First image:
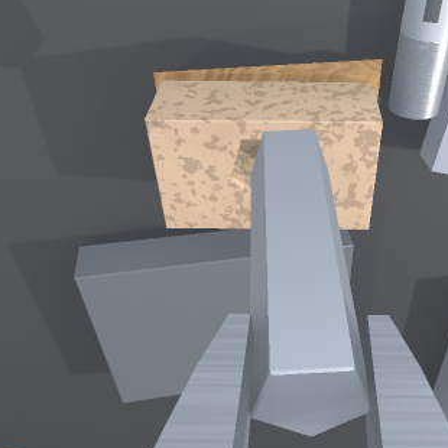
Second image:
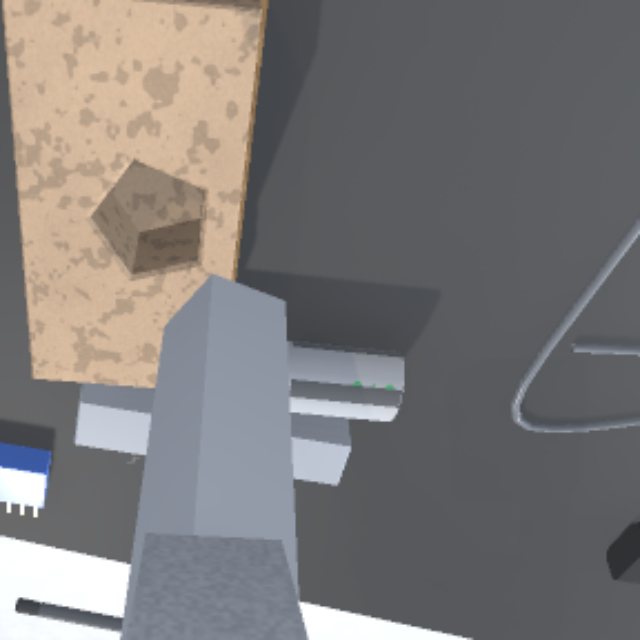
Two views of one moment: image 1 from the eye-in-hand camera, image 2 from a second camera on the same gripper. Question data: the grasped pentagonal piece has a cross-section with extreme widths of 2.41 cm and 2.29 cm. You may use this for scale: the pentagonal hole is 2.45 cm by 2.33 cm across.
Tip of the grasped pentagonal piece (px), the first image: (289, 160)
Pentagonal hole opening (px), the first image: (263, 168)
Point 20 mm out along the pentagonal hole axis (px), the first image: (261, 199)
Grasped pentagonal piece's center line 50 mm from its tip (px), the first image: (299, 270)
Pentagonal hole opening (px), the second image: (151, 223)
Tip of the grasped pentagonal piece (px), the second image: (228, 329)
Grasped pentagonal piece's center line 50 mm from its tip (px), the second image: (220, 511)
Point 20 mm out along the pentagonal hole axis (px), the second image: (144, 267)
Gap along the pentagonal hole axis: 24.1 mm
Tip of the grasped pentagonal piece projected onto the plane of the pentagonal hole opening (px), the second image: (228, 272)
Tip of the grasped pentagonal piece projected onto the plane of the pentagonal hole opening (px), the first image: (289, 124)

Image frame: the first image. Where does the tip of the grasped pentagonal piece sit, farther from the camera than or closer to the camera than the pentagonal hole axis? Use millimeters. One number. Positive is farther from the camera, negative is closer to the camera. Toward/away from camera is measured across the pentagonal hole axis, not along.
-17.7

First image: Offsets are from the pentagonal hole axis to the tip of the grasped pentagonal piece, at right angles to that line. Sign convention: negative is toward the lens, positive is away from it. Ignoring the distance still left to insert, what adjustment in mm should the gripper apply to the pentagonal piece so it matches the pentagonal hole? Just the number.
17.7

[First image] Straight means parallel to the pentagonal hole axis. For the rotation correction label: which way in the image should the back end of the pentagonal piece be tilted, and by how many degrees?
Left, 3°

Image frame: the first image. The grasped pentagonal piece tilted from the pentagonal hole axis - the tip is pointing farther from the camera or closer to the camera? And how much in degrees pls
Closer, 1°

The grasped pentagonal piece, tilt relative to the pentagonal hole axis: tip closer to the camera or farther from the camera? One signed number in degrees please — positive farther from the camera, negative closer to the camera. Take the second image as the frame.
-3
